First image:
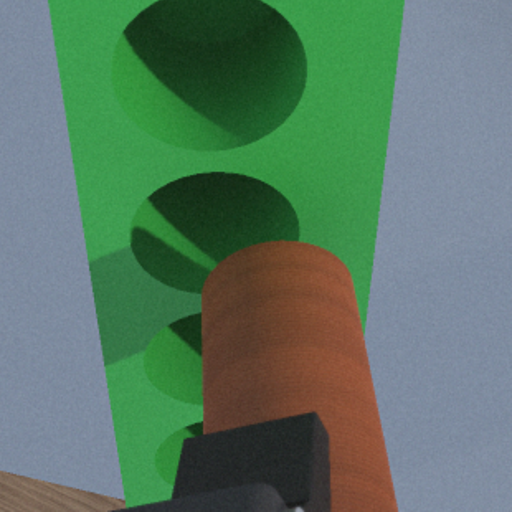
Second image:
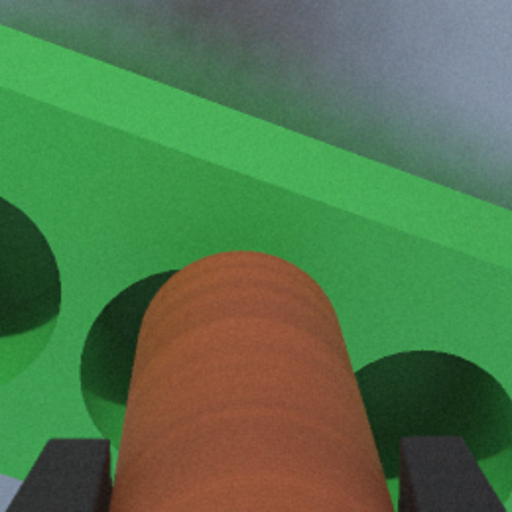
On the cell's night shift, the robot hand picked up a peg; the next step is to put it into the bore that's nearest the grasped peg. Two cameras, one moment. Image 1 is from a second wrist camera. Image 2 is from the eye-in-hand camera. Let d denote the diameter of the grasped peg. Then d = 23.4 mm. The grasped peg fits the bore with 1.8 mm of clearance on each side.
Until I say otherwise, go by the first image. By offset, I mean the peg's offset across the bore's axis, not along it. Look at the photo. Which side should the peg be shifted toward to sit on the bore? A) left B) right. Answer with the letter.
A
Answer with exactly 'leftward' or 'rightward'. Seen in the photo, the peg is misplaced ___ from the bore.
rightward
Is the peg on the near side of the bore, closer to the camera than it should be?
No
